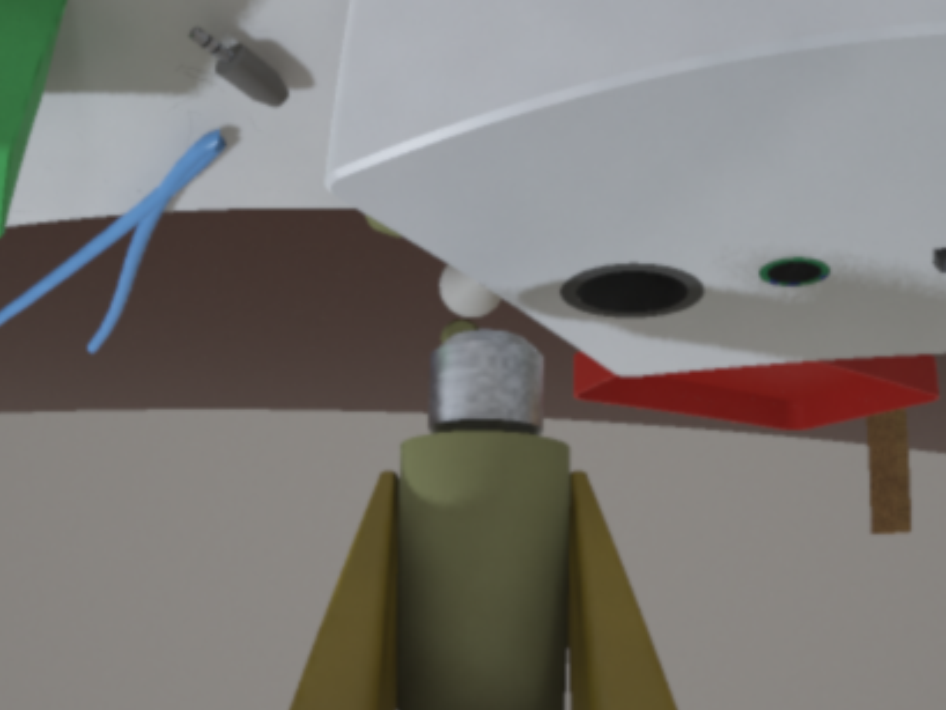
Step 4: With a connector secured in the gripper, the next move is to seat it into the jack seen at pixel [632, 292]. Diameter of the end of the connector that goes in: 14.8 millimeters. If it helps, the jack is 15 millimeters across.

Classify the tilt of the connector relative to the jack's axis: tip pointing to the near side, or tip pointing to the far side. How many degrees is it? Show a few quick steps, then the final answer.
If it were straight, the connector would be seen about 72° from end-on
It's seen about 72° from end-on
Its rear end leans 72 - 72 = 0°
Answer: 0 degrees
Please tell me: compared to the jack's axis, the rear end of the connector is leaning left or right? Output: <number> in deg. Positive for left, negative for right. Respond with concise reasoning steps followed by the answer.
Tip at x=487, y=342
30 mm back along its center line: x=483, y=574
If it were straight, that would be at x=483, y=574
The difference has a component of 0.0 px left
At about 7.94 px/mm, that's 0.0 / 7.94 = 0.0 mm
Its rear end leans asin(0.0 / 30) = 0° that way
Answer: 0
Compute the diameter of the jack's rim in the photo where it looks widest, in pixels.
112 px
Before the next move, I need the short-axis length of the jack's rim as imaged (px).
42 px
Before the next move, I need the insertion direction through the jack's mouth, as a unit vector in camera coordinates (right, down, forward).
[0.02, -1.00, 0.05]
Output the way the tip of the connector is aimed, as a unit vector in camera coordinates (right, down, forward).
[0.02, -1.00, 0.05]
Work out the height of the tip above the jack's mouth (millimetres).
7.4 mm
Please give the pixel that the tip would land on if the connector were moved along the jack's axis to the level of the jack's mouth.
x=488, y=291
